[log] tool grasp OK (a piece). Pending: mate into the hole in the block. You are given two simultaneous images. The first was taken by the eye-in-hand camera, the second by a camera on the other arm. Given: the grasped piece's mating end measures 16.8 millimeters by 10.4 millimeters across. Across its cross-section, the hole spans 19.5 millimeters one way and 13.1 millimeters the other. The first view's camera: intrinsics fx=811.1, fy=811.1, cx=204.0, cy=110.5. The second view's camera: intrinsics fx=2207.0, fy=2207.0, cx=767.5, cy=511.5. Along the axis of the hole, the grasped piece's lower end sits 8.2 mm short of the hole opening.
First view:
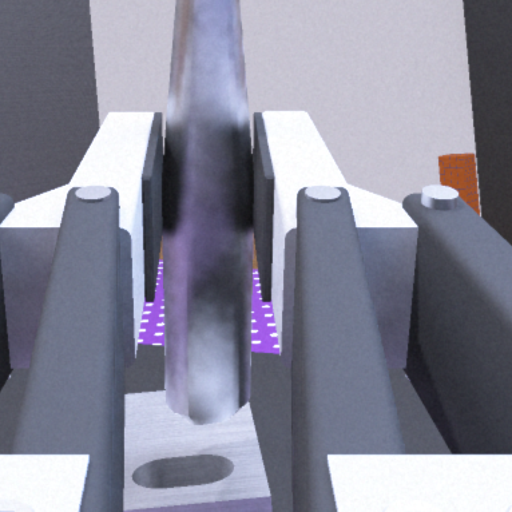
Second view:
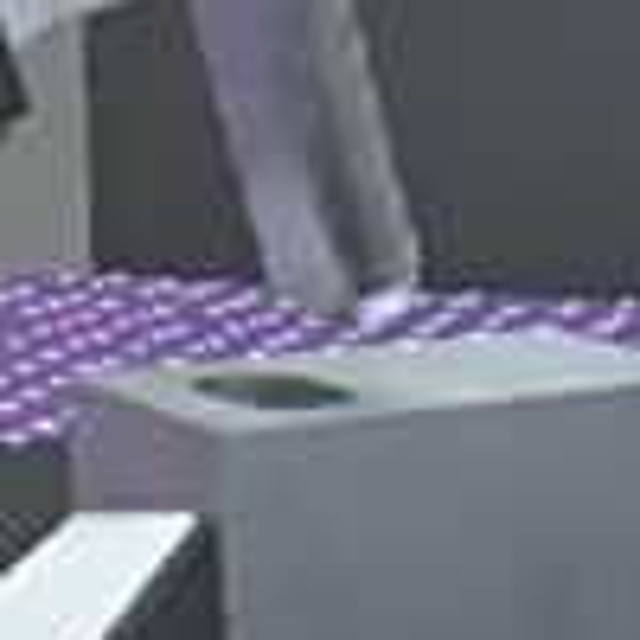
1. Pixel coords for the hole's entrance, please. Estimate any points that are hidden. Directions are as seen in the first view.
[183, 470]

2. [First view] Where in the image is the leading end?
[208, 413]

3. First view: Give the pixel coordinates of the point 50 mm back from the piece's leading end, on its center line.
[207, 179]

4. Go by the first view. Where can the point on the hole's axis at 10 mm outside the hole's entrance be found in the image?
[178, 418]

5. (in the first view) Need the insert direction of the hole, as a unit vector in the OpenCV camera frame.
[0.08, 1.00, 0.00]

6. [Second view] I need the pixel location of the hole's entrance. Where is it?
[272, 390]

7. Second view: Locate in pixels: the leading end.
[355, 311]

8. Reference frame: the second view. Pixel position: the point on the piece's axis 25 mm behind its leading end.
[288, 67]

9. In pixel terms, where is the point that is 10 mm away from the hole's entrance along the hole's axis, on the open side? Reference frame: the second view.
[270, 290]

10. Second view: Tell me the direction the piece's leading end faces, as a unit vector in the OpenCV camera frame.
[0.16, 0.86, 0.49]

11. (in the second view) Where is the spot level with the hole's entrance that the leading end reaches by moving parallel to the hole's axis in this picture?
[355, 394]

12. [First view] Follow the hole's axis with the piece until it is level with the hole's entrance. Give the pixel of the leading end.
[211, 454]

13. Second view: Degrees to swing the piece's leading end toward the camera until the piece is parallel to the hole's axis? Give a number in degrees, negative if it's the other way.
13.1

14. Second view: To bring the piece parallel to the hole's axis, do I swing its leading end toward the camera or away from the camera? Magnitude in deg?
Toward, 13.1 deg

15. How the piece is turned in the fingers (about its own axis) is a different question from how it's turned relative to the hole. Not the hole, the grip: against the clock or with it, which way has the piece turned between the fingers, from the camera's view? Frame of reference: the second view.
against

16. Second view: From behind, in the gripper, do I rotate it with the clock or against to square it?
with

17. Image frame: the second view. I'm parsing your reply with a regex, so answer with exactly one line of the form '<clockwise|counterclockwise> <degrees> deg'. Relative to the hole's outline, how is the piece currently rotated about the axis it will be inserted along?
counterclockwise 9.5 deg

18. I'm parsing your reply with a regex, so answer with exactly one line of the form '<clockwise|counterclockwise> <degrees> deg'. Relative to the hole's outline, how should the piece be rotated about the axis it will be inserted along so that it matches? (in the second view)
clockwise 9.5 deg

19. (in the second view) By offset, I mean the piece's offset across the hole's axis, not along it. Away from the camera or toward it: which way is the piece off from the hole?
toward

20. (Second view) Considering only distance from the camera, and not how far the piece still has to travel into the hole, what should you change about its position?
Move it farther from the camera

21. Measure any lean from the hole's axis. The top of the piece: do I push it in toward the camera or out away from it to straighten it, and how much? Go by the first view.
Out away from the camera, 18.7 degrees

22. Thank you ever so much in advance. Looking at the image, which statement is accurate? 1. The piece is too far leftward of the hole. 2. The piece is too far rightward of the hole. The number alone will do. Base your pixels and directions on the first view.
2
